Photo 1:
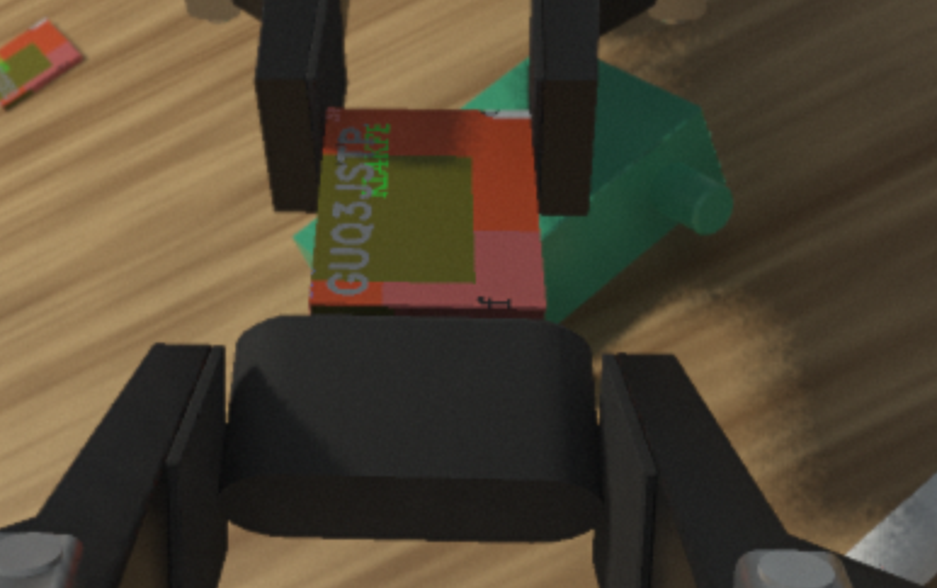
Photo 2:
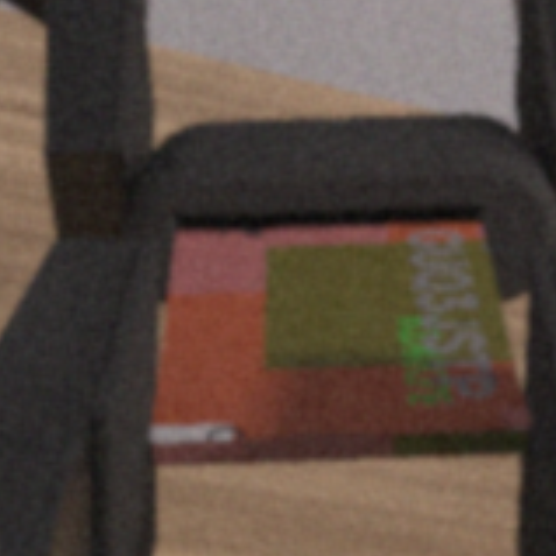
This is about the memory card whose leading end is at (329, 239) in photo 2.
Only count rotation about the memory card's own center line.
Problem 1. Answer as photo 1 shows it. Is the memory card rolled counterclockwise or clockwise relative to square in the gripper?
Clockwise
